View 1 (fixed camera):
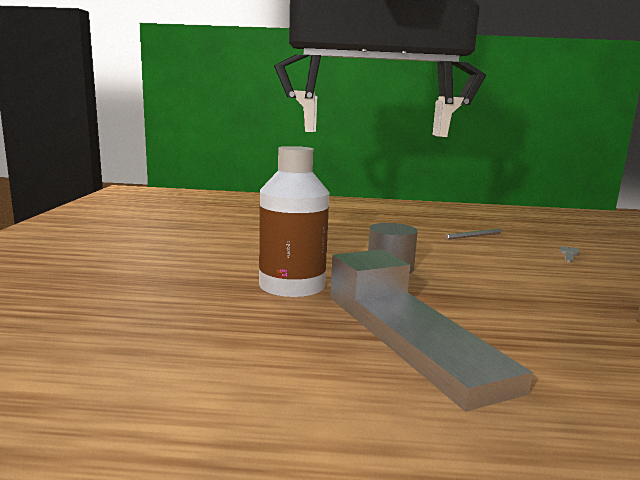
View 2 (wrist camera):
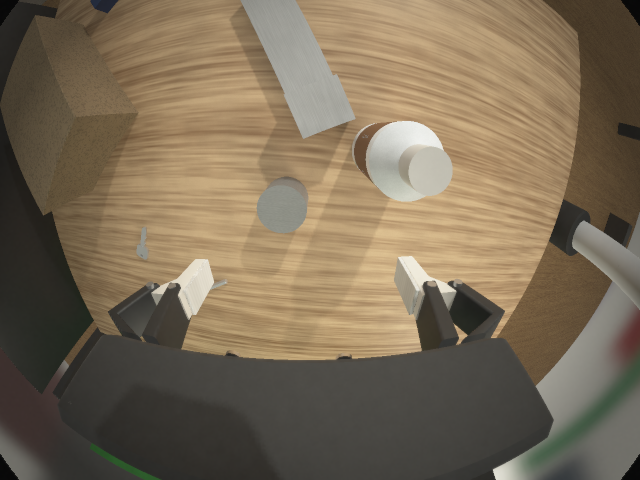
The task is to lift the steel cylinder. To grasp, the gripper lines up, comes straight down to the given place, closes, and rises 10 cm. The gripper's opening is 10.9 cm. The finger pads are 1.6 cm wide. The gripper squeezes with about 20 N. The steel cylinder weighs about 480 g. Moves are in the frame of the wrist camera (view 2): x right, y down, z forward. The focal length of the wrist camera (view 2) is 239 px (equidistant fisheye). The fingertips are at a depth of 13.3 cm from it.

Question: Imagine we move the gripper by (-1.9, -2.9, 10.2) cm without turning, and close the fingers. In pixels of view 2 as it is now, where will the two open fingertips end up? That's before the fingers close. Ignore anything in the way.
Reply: (237, 229) and (344, 227)

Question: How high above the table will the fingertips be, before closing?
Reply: 2.1 cm

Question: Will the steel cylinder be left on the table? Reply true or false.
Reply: true

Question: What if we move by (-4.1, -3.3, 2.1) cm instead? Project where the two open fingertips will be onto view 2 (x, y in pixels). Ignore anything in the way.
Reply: (175, 220) and (323, 214)

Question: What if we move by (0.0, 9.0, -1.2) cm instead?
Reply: (220, 405) and (388, 407)

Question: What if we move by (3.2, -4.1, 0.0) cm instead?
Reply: (262, 200) and (442, 200)

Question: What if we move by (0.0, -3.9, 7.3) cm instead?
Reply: (246, 216) and (369, 214)

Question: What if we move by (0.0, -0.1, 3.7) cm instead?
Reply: (232, 263) and (380, 261)

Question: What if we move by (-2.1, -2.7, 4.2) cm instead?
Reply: (210, 229) and (351, 226)

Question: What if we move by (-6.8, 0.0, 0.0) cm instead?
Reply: (132, 266) and (277, 269)

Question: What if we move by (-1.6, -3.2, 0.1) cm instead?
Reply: (189, 219) and (368, 214)
